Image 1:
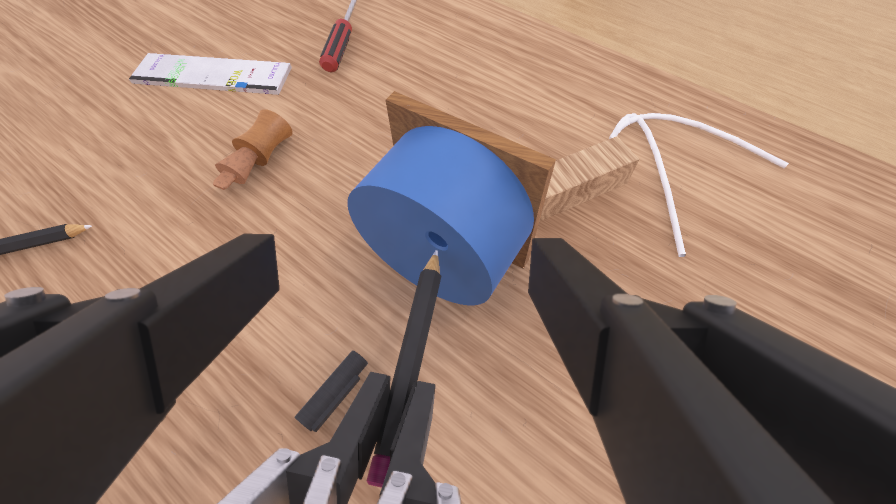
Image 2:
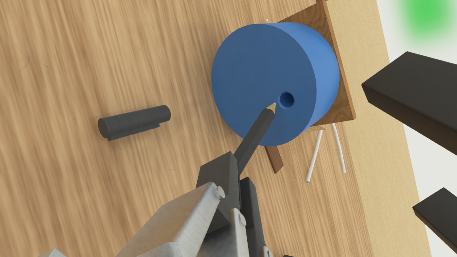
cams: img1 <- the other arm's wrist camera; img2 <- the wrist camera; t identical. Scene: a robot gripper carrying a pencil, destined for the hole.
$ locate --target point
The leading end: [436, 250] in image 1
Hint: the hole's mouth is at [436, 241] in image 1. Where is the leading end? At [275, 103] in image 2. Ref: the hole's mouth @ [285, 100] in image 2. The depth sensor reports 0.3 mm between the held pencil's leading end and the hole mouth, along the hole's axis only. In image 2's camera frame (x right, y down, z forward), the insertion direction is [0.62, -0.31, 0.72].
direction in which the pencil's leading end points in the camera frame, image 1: [0.19, -0.85, 0.50]
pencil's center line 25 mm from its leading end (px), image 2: [261, 124]
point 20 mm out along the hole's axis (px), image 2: [271, 107]
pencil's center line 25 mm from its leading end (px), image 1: [425, 295]
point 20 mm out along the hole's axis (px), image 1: [413, 271]
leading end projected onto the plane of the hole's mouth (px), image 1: [437, 250]
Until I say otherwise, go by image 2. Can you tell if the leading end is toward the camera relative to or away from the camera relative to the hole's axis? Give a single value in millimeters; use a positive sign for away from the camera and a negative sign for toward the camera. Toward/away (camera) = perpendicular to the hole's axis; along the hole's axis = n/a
8.5
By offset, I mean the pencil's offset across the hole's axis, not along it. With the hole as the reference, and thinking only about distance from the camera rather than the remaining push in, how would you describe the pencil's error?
Further from the camera than the target
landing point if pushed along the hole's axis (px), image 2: [275, 102]
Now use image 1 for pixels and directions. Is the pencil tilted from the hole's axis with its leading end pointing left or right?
left
